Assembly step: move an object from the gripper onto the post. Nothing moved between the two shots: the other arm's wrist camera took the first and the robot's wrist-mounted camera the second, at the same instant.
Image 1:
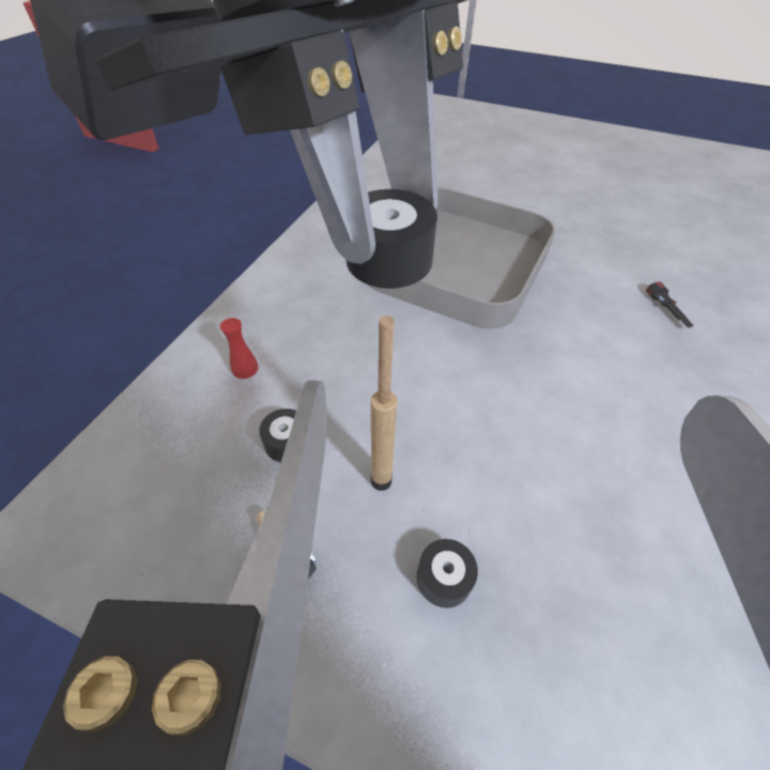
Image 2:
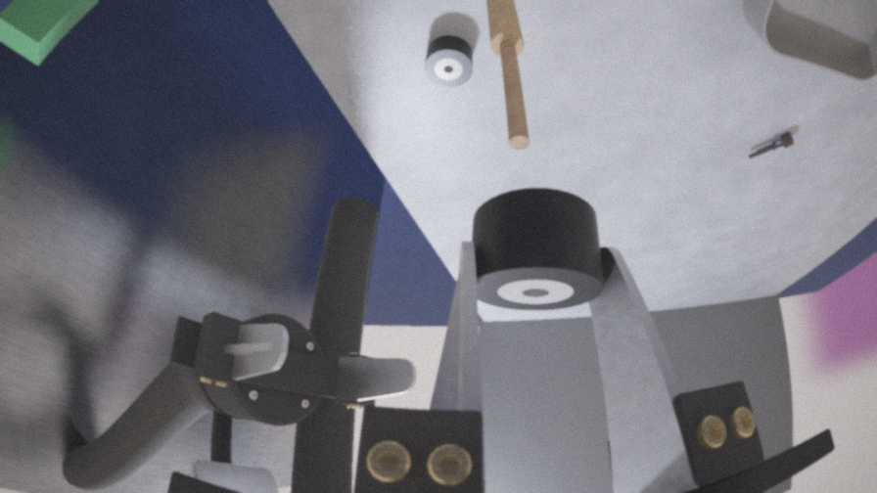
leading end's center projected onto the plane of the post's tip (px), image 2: (527, 141)
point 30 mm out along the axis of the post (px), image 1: (388, 261)
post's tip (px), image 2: (519, 143)
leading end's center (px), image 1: (389, 261)
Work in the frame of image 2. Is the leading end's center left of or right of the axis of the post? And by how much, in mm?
2.6 mm right
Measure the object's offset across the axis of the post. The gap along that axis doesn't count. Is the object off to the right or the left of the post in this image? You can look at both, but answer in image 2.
The right
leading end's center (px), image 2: (534, 220)
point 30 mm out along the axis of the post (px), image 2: (525, 228)
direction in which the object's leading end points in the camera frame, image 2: [0.10, -0.90, 0.43]
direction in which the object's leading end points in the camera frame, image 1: [0.00, 0.60, 0.80]
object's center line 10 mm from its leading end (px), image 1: (389, 238)
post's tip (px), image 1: (386, 320)
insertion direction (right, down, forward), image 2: [0.06, -0.90, 0.44]
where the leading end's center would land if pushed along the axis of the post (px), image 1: (387, 316)
